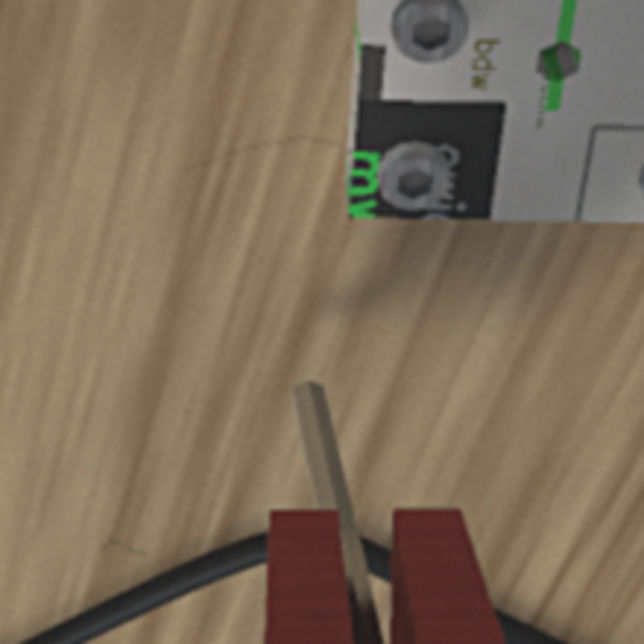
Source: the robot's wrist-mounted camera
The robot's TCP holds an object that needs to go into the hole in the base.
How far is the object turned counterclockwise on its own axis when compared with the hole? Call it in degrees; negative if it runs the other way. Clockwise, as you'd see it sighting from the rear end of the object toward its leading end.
2
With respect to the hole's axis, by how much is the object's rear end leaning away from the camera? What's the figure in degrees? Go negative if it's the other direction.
2
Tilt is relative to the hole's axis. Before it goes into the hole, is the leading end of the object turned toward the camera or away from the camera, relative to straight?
toward
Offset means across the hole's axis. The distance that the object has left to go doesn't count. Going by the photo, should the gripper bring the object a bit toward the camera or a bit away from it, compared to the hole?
A bit toward the camera, 30.7 mm.
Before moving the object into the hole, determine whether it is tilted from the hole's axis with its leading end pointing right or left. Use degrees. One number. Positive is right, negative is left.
-7
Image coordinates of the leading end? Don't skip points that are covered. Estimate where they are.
[307, 391]
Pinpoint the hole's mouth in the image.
[558, 61]
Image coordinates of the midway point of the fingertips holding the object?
[364, 586]
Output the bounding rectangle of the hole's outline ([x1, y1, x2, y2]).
[536, 41, 581, 81]
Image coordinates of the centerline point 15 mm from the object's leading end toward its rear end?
[334, 514]
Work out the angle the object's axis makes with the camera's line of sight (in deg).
46°
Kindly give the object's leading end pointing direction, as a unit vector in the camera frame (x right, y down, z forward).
[-0.12, -0.55, 0.82]
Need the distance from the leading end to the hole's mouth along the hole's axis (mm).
3.8 mm
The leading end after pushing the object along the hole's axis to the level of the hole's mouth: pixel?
[305, 363]
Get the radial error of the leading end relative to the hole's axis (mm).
41.0 mm
